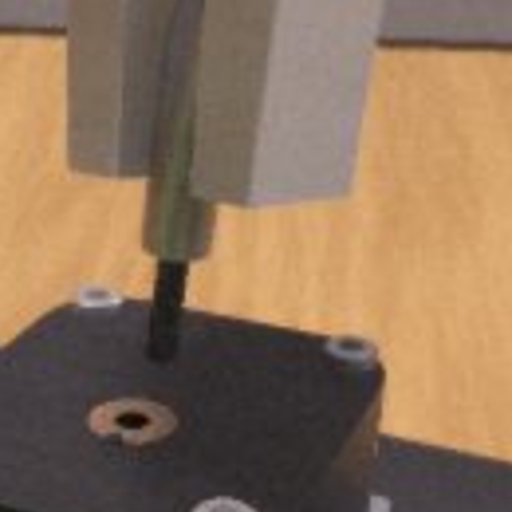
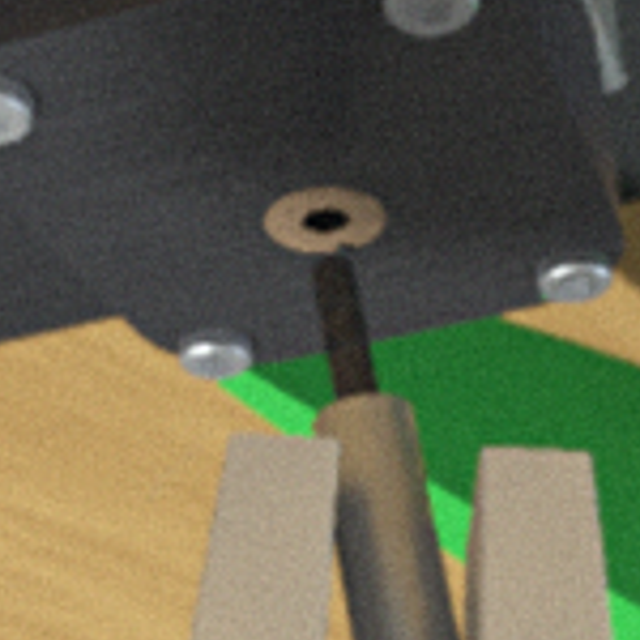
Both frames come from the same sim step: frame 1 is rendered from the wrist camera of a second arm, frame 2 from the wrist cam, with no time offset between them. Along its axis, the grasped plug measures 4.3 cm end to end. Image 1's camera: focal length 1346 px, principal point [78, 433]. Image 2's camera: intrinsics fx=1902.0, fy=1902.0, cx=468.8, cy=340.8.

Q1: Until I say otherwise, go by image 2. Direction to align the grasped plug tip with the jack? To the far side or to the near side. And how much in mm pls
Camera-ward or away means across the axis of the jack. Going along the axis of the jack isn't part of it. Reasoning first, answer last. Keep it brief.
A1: Image 2: tip at [331, 263], jack at [325, 220]
Image 1: tip at [159, 358], jack at [132, 420]
Let g be the gap along the axis, d the offset away from image 2's camera, and s the offset to the right in image 2
s ≈ 0.3 mm
In image 2 it looks 3.4 mm out along the axis: 0.85 g + 0.53 d = 3.4
In image 1 it looks 7.0 mm out along the axis: 0.87 g - 0.35 d - 0.33 s = 7.0
Solving: g = 6.5 mm, d = -4.1 mm
=> 4.1 mm to the far side

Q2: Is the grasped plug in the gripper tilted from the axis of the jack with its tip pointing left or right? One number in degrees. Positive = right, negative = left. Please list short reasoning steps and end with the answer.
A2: Tip at [331, 263]
30 mm back along its center line: [400, 613]
If it were straight, that would be at [349, 619]
The difference has a component of 52.0 px right
At about 13.83 px/mm, that's 52.0 / 13.83 = 3.8 mm
Its back end leans asin(3.8 / 30) = 7° that way, so its tip points left
=> -7
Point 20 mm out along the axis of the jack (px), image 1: [135, 254]
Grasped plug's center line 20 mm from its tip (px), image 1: [183, 193]
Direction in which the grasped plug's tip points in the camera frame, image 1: [-0.09, 0.82, 0.57]
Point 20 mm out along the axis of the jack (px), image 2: [336, 437]
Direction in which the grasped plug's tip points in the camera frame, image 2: [-0.20, -0.86, 0.46]
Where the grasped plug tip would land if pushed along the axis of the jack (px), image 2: [327, 194]
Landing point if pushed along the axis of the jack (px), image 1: [158, 409]
